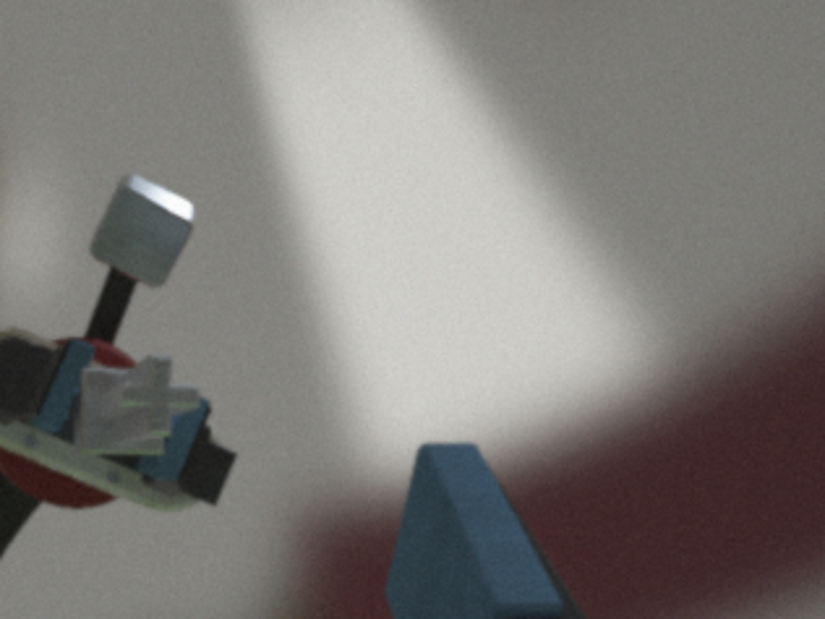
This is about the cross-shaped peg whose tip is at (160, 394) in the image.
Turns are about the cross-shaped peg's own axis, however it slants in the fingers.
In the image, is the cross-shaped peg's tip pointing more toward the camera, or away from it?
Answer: Toward
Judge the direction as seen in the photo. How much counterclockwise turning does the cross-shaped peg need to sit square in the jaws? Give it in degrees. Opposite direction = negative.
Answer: -22
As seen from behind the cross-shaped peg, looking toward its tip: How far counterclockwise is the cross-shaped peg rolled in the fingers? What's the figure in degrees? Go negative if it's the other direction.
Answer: -22
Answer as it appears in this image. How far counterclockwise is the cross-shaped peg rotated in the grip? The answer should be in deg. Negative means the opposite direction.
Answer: 22
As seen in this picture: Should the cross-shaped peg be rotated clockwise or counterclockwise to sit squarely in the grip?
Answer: Clockwise
